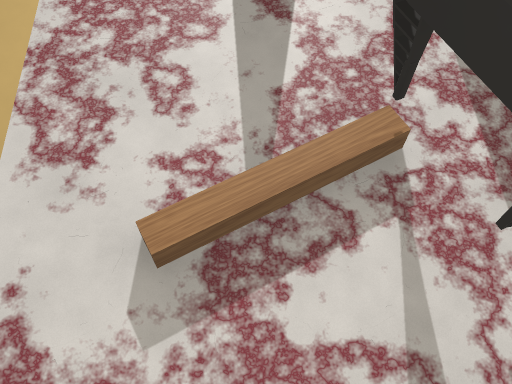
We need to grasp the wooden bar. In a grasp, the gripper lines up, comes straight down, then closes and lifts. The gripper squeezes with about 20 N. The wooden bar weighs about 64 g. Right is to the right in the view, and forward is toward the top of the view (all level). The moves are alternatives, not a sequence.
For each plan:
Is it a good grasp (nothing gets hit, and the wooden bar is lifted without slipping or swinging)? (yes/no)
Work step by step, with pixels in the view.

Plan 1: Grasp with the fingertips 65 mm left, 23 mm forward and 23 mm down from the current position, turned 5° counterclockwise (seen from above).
Open fingertips: (296, 98) and (381, 202)
Their height above the table: 10 mm
Way in: clear.
The fingers overlap it by 12 mm from their tips.
Width at the pads: 24 mm
Once gripped, the pads press on it head-on.
Weight: about 64 g
Center of mass: (280, 181), 50 mm horizontally from the middle of where it's gripped
The pads can hold that.
Answer: yes

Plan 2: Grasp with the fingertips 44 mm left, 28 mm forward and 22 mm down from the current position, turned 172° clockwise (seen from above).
Open fingertips: (321, 94) and (417, 193)
Their height above the table: 11 mm
Way in: clear.
The fingers overlap it by 11 mm from their tips.
Width at the pads: 25 mm
Once gripped, the pads press on it about 5° from head-on.
Weight: about 64 g
Center of mass: (280, 181), 71 mm horizontally from the middle of where it's gripped
The pads can hold that.
Answer: yes
